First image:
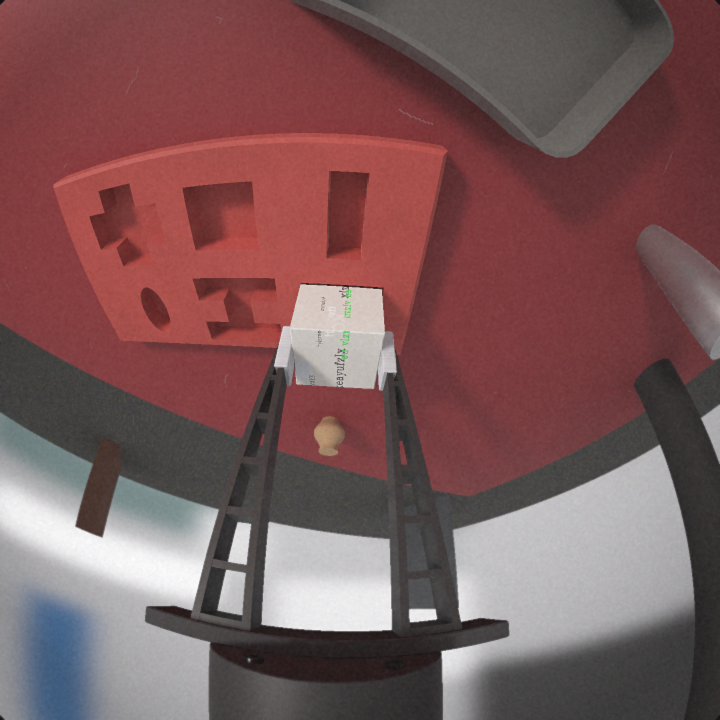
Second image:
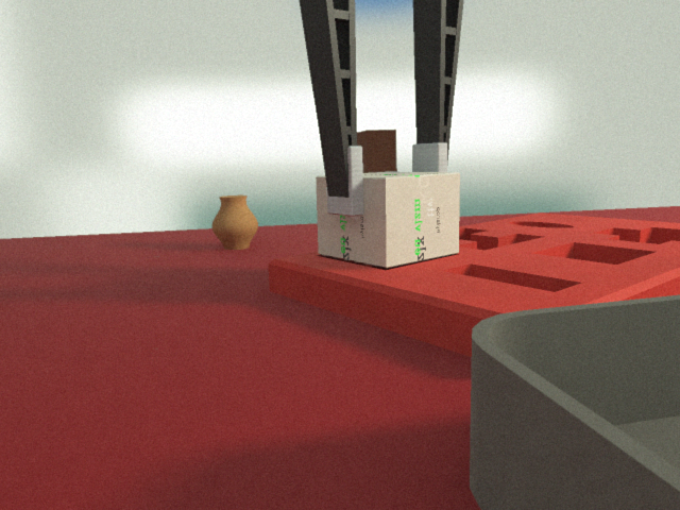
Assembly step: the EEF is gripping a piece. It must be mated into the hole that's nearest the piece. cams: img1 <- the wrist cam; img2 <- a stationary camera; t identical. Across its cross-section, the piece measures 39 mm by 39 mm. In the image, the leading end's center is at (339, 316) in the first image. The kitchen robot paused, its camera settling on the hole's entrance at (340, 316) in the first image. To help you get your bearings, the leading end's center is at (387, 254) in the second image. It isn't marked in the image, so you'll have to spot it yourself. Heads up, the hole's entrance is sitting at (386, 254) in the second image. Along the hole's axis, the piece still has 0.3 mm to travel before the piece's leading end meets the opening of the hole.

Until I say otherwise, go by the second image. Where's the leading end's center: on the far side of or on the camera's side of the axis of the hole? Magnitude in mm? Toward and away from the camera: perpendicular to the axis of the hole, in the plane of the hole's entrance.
far side, 0.3 mm
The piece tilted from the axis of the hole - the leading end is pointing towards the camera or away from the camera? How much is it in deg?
0°
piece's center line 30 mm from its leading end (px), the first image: (336, 360)
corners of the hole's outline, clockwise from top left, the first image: (300, 282), (383, 287), (374, 344), (304, 340)
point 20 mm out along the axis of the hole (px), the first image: (338, 343)
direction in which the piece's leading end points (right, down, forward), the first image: [0.01, -0.76, 0.65]
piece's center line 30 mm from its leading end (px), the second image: (386, 177)
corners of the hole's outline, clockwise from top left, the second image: (315, 255), (387, 242), (460, 253), (385, 270)
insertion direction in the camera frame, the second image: [0.03, 0.98, 0.19]
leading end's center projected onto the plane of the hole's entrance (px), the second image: (387, 254)
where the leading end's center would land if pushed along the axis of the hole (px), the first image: (339, 316)
